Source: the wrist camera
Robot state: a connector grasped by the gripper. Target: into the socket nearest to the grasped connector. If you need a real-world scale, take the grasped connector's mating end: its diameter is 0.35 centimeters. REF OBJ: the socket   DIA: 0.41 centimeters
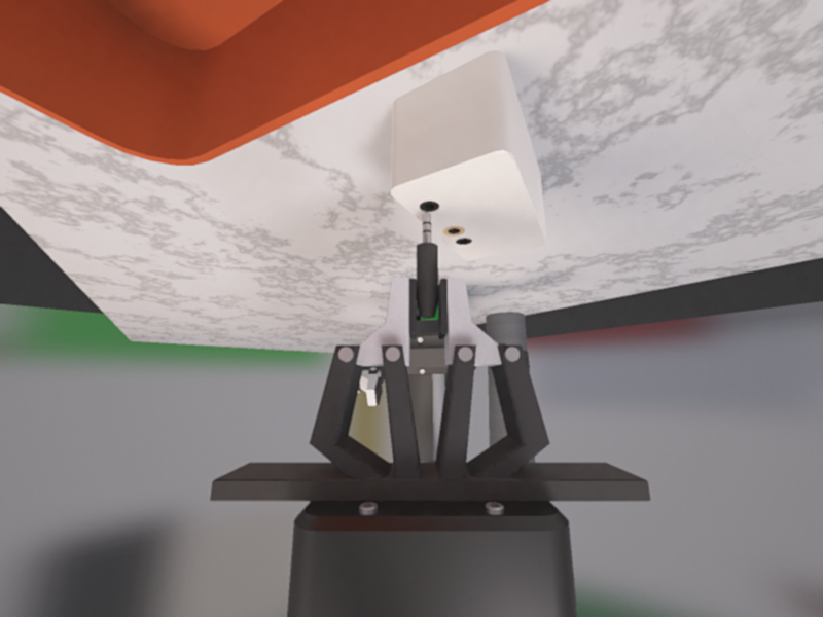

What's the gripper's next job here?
Move the connector 1.1 mm right and 2.4 mm towards the camera. Then slide it straight in.
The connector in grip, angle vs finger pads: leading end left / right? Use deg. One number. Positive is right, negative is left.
0
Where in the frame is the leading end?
(426, 213)
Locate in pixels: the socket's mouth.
(429, 206)
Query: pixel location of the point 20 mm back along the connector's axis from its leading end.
(427, 261)
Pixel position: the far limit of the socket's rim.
(429, 209)
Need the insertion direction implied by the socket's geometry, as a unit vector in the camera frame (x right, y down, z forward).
[0.00, -0.98, 0.22]
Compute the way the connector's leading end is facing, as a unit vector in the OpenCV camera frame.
[0.00, -0.97, 0.23]
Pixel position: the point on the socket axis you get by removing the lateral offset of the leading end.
(429, 210)
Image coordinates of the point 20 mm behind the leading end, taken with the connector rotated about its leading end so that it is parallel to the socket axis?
(427, 261)
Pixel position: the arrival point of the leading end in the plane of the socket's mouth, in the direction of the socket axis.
(426, 209)
